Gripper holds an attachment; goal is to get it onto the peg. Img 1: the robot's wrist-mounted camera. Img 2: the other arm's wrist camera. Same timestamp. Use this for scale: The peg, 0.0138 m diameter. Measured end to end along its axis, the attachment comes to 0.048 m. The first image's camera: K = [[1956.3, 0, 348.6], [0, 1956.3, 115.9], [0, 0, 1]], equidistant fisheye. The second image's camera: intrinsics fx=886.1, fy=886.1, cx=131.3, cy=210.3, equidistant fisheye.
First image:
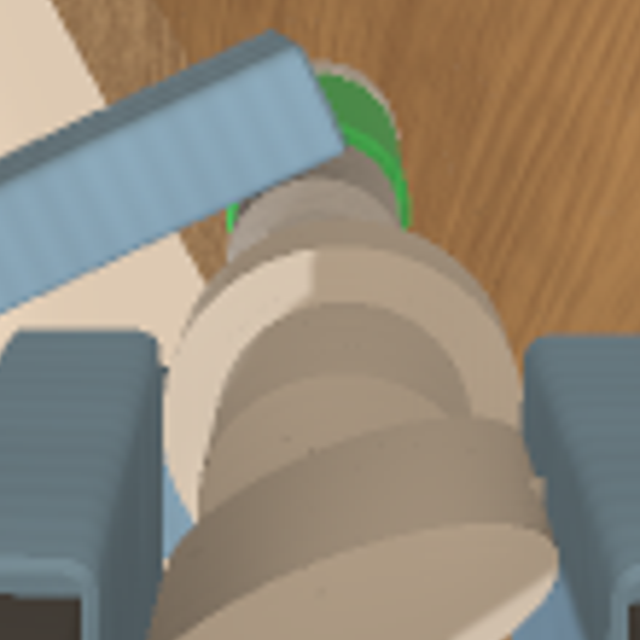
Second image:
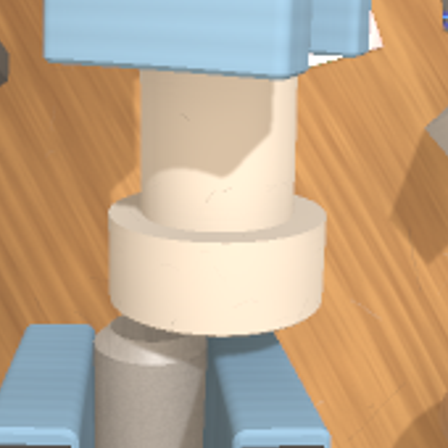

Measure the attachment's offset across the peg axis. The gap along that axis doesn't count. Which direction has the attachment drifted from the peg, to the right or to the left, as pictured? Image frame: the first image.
It has drifted to the right.
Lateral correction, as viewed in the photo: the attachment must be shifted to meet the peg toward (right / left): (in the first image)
Left
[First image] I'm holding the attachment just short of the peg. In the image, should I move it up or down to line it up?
up
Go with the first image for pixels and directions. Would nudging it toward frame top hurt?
No
